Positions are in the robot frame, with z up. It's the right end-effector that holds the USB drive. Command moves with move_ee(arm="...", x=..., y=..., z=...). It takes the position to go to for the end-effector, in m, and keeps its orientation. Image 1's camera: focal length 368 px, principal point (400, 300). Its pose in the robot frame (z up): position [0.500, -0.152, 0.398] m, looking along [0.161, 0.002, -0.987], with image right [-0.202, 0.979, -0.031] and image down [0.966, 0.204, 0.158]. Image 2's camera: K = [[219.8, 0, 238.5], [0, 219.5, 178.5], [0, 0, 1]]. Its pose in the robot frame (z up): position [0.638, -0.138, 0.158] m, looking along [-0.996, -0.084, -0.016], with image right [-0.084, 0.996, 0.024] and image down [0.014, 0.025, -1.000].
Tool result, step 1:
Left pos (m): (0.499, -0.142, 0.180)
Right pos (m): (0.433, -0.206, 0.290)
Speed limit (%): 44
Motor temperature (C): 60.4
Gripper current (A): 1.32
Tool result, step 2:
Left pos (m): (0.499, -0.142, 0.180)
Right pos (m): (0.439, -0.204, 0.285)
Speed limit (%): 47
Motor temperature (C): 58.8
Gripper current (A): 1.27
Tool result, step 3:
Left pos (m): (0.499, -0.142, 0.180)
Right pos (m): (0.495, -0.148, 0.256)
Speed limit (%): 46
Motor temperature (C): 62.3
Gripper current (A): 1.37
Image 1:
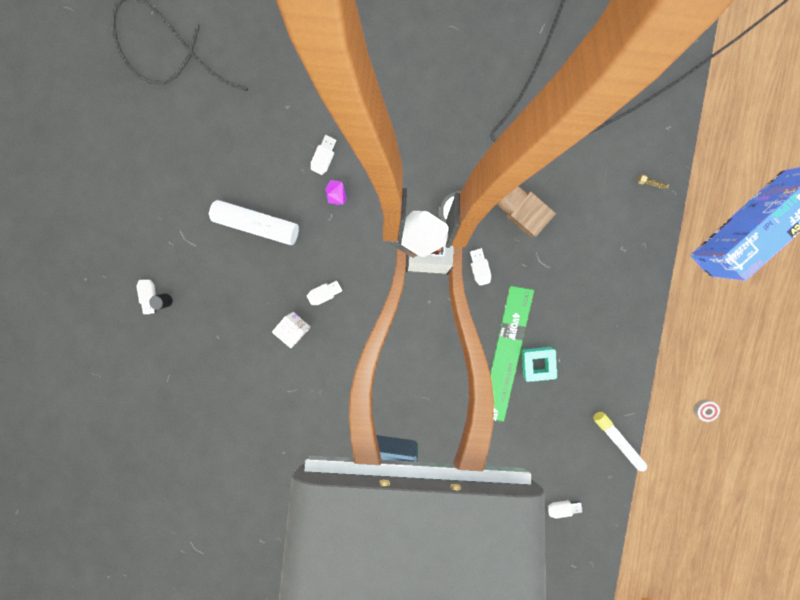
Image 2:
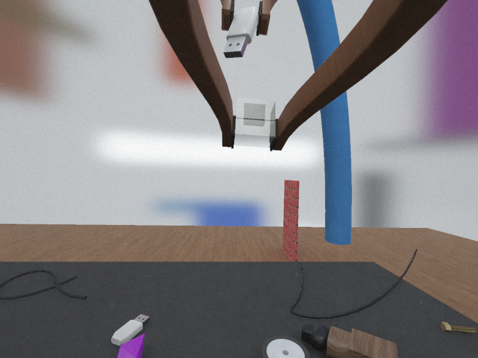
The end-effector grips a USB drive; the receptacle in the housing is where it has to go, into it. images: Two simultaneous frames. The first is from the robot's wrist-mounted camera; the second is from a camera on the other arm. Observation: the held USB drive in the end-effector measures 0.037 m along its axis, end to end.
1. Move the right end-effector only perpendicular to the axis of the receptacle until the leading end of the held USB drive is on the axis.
move_ee(arm="right", x=0.486, y=-0.134, z=0.253)
